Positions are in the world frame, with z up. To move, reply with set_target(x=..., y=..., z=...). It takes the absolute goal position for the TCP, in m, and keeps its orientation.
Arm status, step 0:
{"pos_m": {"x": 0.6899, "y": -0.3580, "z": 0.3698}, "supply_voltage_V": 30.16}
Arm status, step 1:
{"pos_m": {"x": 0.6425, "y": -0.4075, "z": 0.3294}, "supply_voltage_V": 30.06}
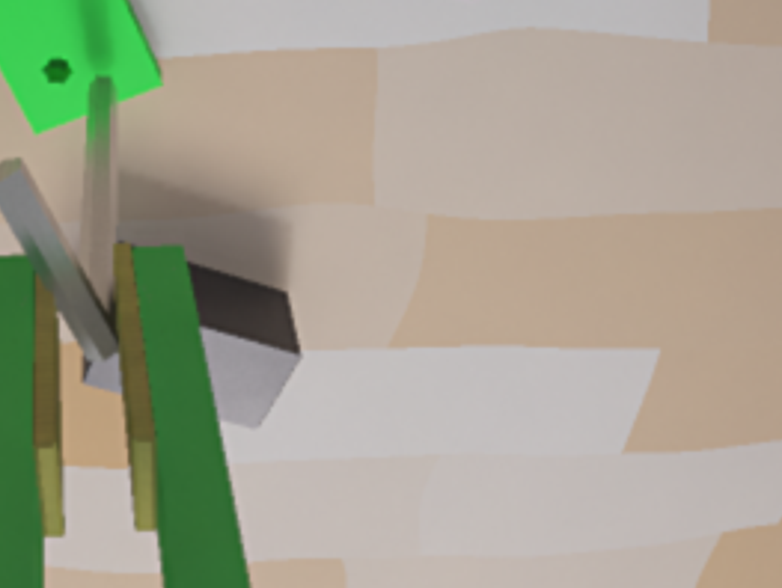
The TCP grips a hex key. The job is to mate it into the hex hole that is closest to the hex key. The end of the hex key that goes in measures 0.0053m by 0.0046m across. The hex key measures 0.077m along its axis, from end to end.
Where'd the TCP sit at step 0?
{"x": 0.6899, "y": -0.3580, "z": 0.3698}
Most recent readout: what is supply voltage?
30.06 V
